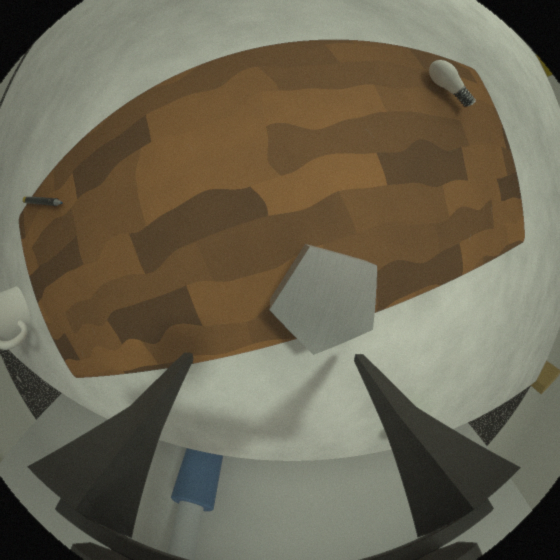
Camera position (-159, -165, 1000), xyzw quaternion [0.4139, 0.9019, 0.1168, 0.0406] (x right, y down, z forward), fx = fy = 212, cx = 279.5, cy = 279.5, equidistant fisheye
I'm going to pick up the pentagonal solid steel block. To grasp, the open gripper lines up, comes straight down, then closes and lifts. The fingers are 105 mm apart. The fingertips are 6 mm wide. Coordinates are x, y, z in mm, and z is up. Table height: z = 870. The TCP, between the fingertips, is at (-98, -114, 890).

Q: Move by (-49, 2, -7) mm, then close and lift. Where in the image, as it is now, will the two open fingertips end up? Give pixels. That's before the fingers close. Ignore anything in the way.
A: (240, 302) and (401, 301)

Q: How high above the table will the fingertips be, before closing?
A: 13 mm

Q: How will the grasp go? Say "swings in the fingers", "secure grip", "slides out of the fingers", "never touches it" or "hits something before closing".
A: secure grip
